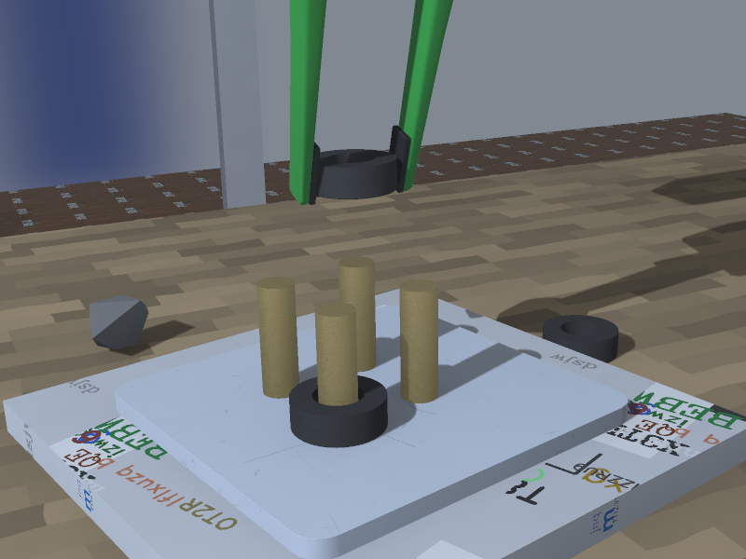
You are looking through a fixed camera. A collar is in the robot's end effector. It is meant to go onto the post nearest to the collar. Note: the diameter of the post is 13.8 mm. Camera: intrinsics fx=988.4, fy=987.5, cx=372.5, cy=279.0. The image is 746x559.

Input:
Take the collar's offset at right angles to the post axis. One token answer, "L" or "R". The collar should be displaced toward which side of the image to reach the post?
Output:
R
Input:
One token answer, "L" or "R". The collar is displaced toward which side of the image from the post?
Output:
L
